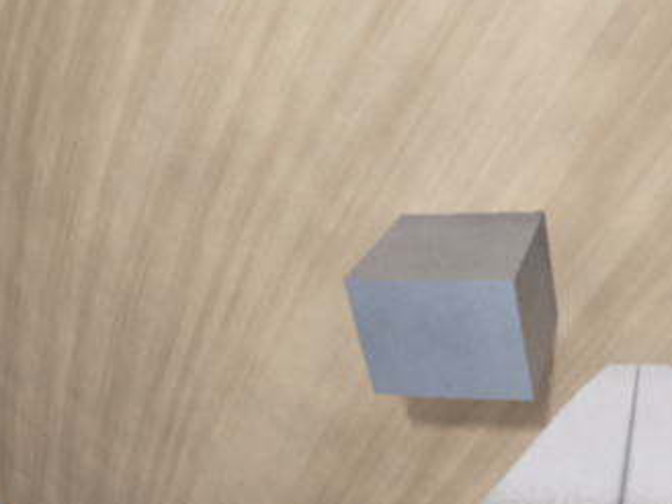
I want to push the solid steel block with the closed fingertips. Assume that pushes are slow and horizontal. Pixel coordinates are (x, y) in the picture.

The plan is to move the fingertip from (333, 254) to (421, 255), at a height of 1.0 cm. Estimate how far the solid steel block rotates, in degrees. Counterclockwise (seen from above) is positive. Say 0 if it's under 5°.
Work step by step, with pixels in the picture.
In the picture, it goes mostly right.
The center of mass is at (460, 301). Projected to the push's height, it's at (471, 281).
The push's line passes above the center of mass.
Pushing right, above the center of mass, turns it clockwise.
Answer: -9
